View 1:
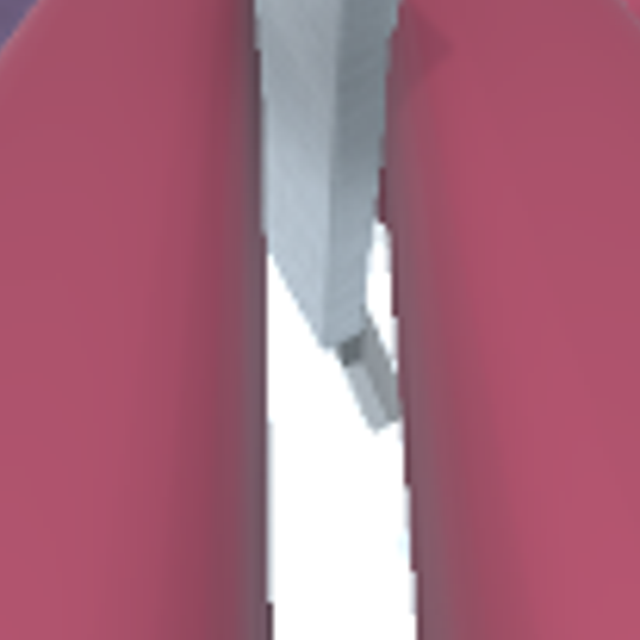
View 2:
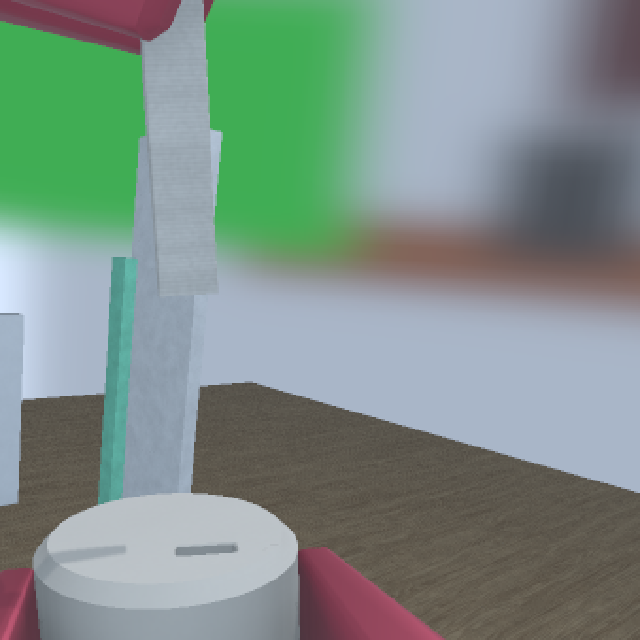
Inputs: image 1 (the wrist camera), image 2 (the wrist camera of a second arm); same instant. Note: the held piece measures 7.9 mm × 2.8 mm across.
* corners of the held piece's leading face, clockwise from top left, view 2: (157, 296), (214, 292), (218, 293), (159, 297)
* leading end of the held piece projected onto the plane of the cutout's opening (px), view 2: (199, 536)

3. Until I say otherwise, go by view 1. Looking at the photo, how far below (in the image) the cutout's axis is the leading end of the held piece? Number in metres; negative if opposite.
0.0025

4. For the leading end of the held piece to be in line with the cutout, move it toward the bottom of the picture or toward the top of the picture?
up
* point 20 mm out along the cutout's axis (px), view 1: (373, 296)
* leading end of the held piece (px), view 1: (311, 280)
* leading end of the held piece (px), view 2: (187, 294)
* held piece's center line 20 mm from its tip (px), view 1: (314, 186)
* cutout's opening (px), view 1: (368, 365)

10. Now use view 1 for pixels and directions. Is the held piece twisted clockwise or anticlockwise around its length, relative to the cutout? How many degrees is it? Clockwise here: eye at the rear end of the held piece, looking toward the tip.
5 deg anticlockwise

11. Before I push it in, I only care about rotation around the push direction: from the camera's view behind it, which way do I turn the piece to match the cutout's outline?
Clockwise
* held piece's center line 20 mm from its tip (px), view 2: (178, 137)
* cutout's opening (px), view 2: (205, 548)
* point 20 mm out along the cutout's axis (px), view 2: (198, 406)

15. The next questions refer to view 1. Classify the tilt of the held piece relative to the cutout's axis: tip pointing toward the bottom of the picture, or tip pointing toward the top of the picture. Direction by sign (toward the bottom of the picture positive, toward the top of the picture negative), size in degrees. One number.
0
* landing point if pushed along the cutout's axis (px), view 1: (313, 402)

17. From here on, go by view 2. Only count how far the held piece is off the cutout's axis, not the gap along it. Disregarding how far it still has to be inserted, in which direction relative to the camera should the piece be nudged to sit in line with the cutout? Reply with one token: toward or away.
toward
